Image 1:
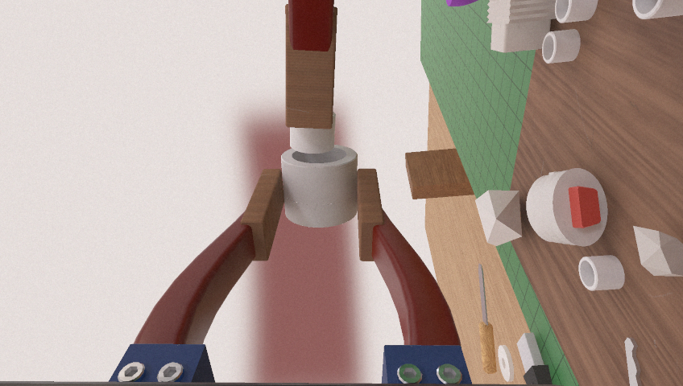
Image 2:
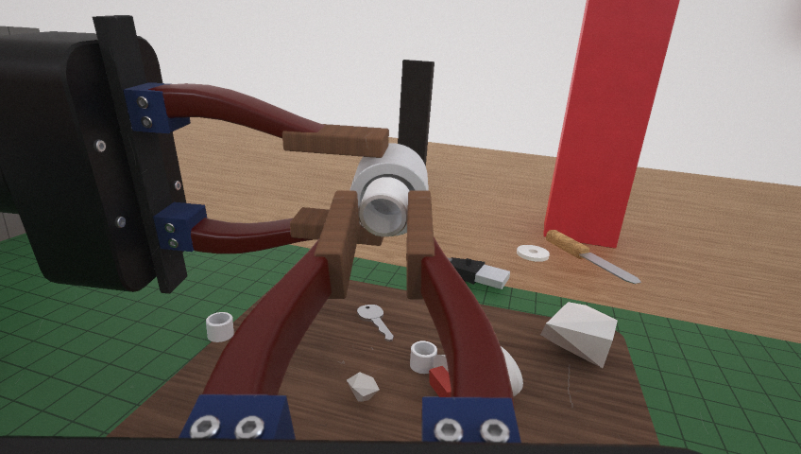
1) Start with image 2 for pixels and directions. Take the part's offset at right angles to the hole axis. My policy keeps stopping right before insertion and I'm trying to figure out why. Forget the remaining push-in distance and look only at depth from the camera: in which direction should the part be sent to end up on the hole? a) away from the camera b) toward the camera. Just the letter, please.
a
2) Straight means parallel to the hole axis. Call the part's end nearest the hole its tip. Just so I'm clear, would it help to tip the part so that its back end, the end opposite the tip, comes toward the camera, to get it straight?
Yes
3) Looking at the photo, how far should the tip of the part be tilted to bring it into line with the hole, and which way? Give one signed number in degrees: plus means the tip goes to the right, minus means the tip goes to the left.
-4°
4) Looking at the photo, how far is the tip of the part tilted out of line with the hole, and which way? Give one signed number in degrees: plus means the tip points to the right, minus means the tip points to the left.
4°
